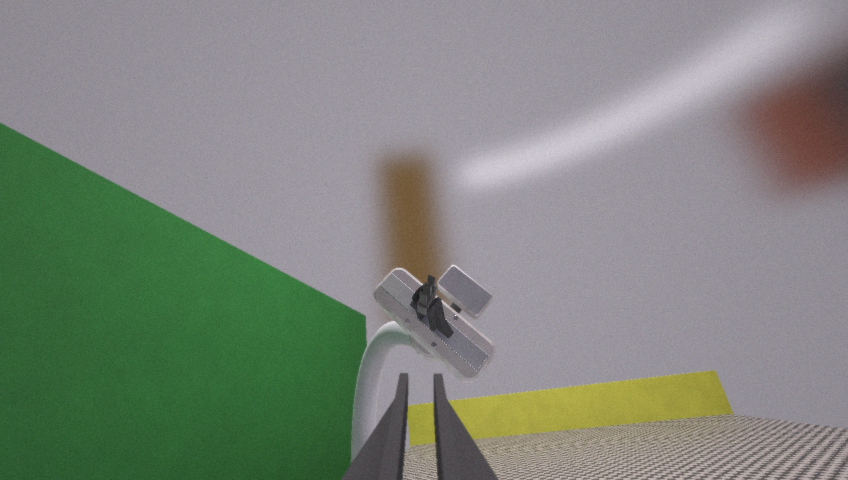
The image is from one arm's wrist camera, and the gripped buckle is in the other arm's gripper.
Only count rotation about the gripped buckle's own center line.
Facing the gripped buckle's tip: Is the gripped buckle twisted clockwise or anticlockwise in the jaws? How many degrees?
anticlockwise, 16°

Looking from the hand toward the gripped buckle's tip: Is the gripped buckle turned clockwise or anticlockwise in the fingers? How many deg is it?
clockwise, 16°

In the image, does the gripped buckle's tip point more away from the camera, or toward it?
toward

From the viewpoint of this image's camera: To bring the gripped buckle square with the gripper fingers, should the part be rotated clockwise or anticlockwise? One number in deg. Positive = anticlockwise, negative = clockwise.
-16

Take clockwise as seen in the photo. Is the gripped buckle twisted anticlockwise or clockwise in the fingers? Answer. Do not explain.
anticlockwise
